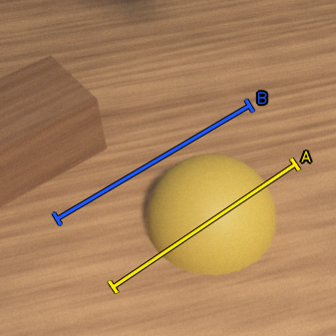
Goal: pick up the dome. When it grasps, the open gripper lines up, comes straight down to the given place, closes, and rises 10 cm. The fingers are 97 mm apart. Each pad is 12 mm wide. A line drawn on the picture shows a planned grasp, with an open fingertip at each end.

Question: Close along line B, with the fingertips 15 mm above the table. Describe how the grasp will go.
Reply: The fingers miss it, and close on air.
